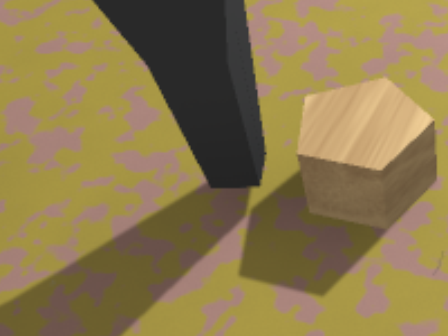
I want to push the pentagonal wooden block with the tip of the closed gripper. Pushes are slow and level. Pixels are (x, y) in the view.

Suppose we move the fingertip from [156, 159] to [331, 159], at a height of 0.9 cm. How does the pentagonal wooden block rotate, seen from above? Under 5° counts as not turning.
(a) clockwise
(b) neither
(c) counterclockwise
b
